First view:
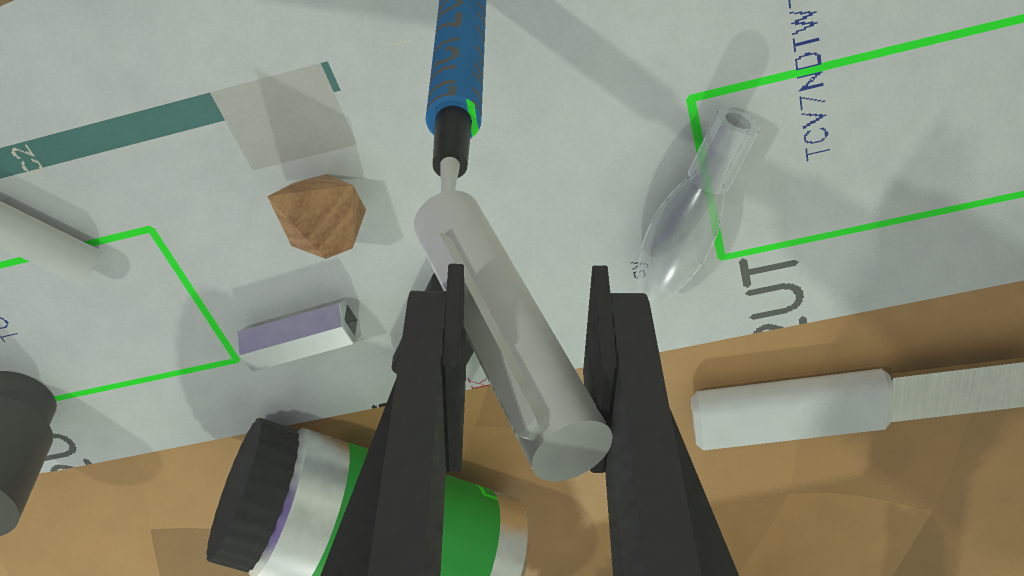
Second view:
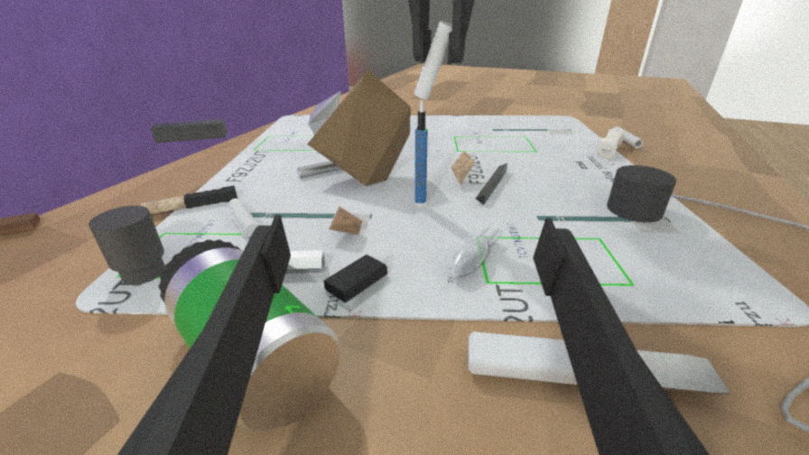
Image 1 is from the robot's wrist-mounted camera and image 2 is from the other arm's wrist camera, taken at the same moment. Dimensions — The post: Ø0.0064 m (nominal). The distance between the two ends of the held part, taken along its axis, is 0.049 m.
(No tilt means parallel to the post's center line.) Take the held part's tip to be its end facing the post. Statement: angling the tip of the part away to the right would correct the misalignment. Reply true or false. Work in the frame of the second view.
true
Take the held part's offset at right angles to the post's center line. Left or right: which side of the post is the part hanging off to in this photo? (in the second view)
left
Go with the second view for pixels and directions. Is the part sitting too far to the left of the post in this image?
Yes
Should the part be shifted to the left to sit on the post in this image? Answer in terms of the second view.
No
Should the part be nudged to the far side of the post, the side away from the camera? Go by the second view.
Yes
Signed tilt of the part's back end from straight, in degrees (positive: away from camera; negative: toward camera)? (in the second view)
-7°
